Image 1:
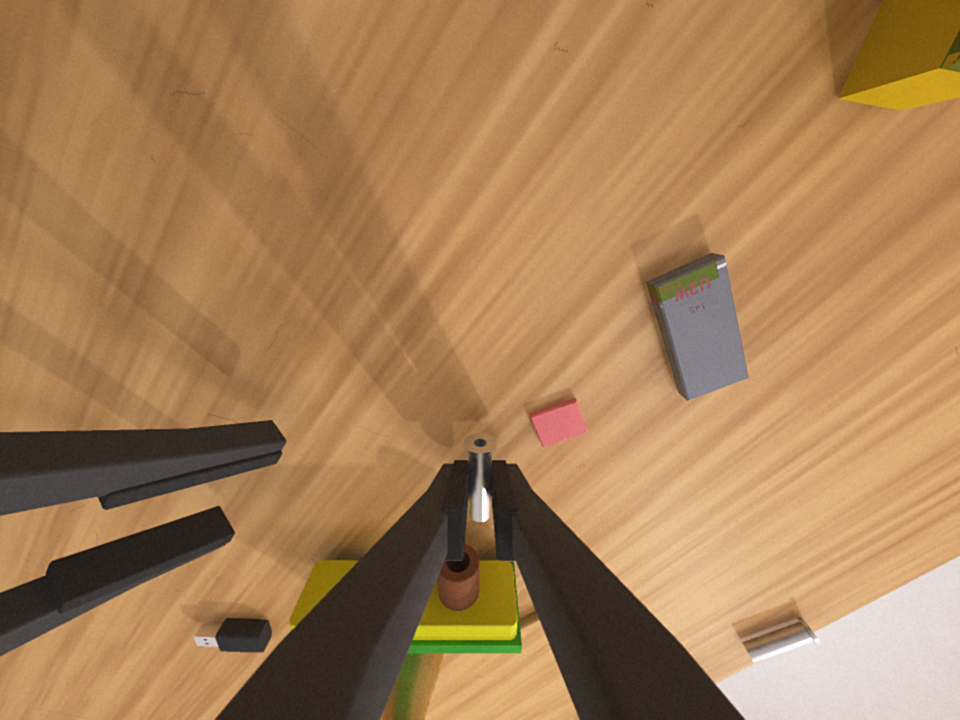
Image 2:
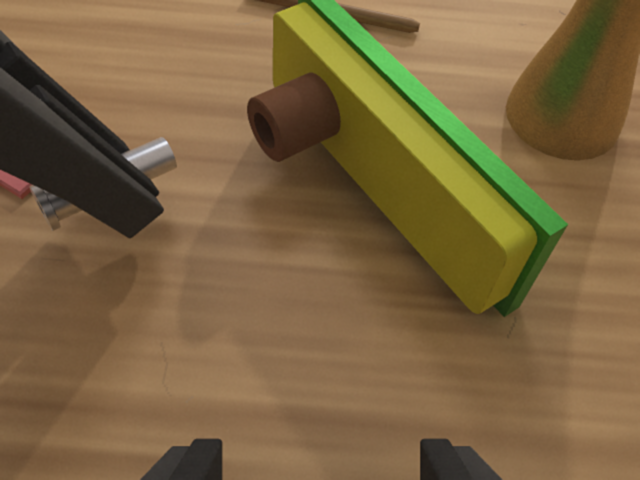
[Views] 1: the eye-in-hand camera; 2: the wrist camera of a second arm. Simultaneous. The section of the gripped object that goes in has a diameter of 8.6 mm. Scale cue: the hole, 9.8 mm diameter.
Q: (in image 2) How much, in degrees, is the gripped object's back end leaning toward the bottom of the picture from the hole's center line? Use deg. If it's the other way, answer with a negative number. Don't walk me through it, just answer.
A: 0

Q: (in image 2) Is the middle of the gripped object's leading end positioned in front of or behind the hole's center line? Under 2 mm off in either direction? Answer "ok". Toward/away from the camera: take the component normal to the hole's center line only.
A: Behind

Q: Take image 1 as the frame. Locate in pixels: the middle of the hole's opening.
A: [458, 561]

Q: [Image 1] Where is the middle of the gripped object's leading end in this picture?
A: [479, 512]

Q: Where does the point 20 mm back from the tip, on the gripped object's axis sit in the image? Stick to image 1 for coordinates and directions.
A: [480, 471]

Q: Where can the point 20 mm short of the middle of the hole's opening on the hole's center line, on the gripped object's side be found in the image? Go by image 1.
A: [456, 524]

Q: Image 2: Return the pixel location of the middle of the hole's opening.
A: [264, 130]

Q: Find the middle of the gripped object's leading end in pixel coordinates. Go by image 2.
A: [168, 152]

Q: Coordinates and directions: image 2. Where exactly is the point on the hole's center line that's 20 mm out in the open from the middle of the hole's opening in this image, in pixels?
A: [193, 163]

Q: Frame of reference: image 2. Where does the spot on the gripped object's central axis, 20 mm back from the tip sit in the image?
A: [93, 185]

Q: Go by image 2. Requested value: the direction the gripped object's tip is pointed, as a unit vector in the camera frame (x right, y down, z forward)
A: [0.82, -0.44, 0.36]

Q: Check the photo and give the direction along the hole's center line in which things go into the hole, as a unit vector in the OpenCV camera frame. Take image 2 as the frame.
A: [0.82, -0.44, 0.36]

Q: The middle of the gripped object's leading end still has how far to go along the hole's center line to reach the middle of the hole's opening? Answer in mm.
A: 22.6 mm

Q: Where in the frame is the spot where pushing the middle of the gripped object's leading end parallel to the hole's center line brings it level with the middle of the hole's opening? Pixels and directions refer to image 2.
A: [246, 118]

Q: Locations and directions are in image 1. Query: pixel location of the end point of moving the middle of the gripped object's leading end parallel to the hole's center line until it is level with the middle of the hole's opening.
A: [479, 553]

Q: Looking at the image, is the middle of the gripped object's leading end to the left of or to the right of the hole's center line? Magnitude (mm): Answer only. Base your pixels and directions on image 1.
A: 8.9 mm right

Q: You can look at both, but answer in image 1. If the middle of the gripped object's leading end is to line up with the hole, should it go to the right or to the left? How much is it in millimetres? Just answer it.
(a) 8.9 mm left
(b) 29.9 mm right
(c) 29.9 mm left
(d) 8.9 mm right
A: a

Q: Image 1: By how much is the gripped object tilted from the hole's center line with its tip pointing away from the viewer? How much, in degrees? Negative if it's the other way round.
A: 0
